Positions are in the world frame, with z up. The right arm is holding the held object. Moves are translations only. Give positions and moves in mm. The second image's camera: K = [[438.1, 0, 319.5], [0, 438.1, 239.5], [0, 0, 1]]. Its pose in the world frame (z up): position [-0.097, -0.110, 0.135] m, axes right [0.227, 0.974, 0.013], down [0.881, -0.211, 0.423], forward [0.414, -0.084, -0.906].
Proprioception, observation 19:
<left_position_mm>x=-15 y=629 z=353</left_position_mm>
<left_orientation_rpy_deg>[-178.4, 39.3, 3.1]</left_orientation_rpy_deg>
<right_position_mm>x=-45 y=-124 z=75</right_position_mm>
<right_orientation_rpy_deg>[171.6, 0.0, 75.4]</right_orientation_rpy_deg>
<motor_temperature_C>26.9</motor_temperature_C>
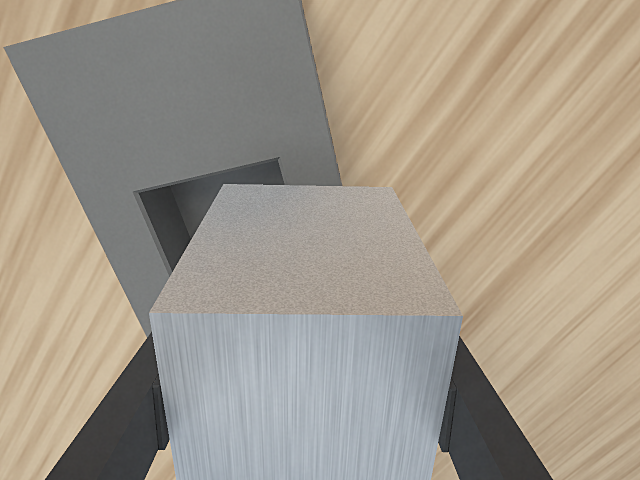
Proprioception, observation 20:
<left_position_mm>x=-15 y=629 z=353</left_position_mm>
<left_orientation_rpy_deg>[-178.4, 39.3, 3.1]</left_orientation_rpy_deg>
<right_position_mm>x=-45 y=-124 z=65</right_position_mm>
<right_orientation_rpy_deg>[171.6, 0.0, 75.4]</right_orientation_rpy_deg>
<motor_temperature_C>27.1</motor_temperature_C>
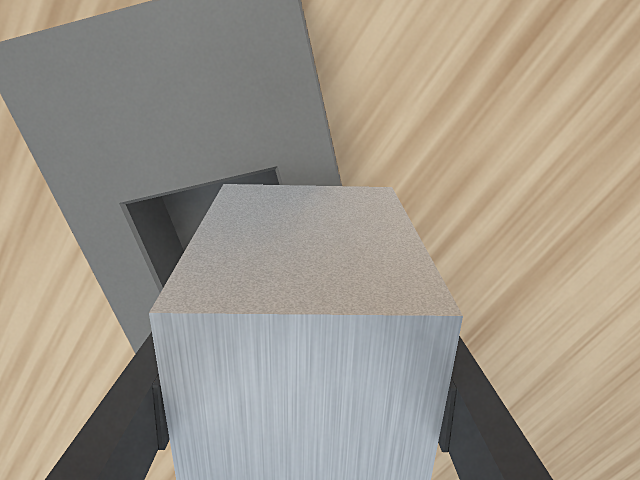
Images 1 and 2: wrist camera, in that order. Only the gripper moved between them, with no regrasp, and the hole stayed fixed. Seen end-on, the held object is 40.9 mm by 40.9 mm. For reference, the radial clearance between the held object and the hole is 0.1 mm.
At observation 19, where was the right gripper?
x=-45 y=-124 z=75

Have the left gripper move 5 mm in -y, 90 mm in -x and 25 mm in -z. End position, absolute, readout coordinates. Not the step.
x=-105 y=624 z=328
